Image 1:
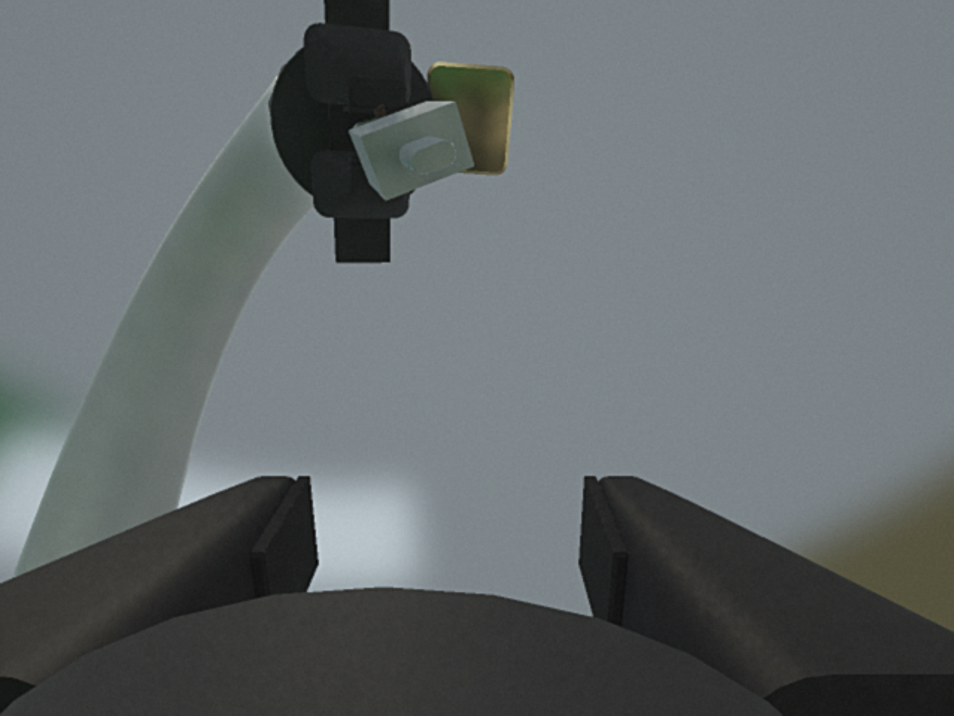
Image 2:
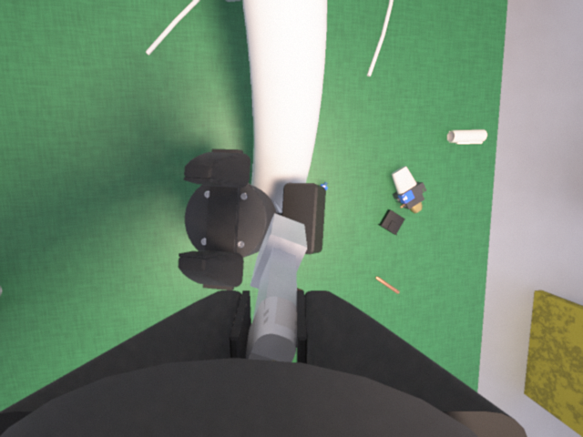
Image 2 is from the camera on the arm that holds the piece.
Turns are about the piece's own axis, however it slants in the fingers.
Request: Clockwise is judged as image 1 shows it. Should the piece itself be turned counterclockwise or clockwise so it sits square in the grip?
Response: Clockwise

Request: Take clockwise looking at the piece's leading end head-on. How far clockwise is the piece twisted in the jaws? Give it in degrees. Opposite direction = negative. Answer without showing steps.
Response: -22
